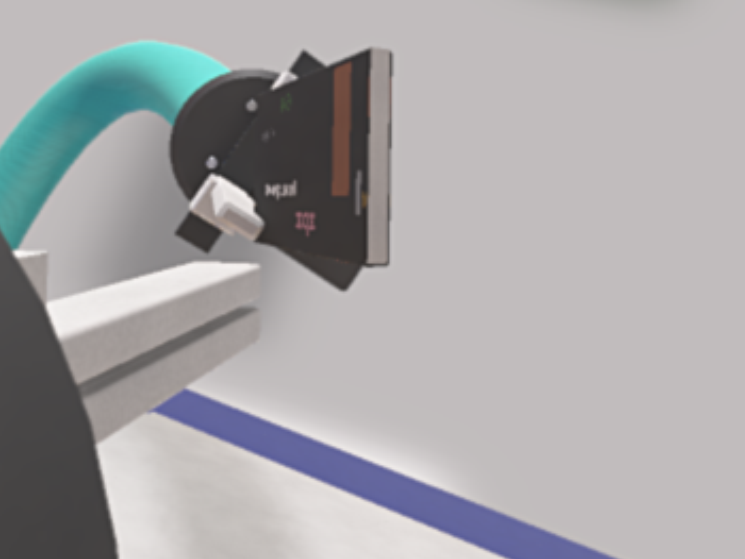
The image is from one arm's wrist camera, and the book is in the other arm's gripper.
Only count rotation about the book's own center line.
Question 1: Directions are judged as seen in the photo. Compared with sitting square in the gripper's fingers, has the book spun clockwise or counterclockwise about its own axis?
counterclockwise

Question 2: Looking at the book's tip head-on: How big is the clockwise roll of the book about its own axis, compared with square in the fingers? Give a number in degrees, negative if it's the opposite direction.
-31

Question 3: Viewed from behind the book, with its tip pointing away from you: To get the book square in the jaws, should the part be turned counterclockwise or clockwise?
counterclockwise

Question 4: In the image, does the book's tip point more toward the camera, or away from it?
toward

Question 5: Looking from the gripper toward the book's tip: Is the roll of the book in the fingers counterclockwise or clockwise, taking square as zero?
clockwise
